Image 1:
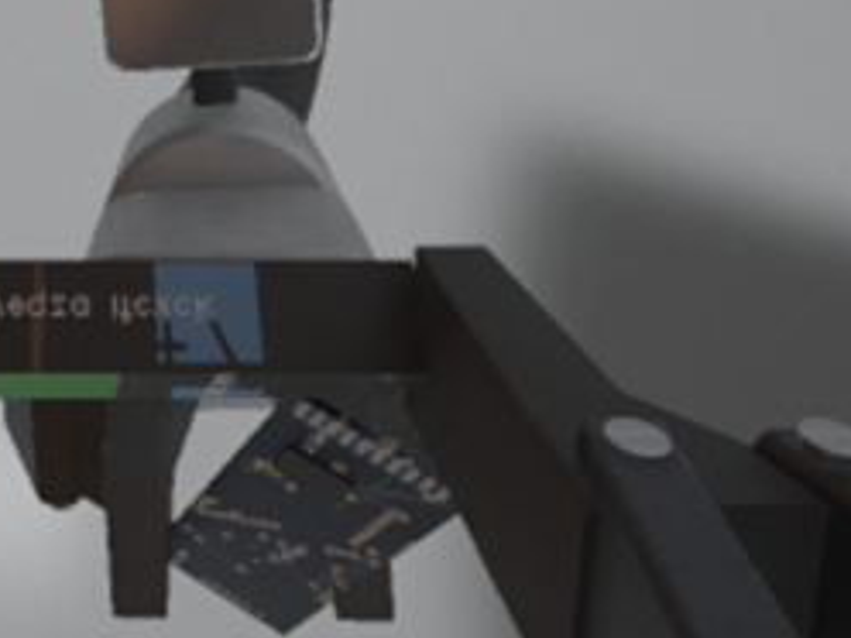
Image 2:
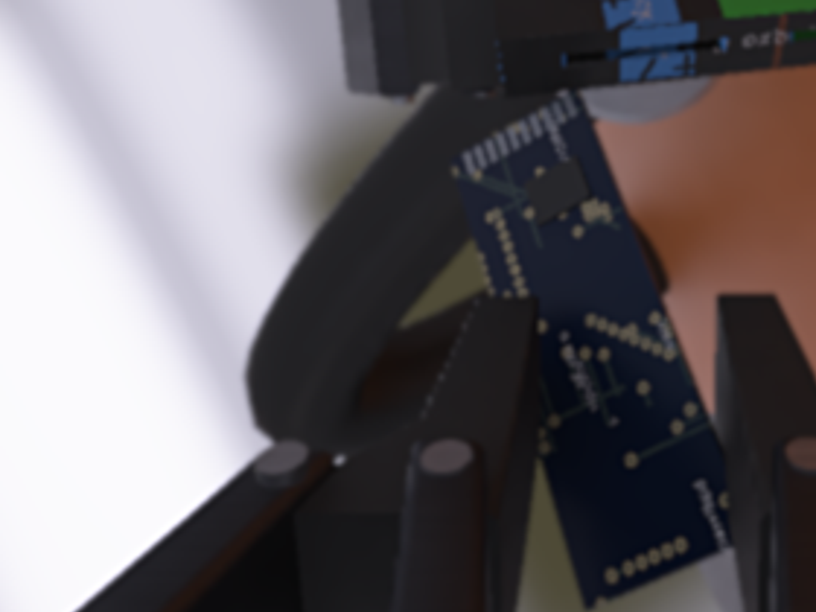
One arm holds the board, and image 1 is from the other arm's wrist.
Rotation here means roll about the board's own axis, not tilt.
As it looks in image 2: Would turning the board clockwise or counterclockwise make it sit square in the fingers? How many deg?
25° clockwise
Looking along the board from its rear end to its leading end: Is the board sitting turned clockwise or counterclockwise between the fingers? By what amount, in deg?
25° counterclockwise
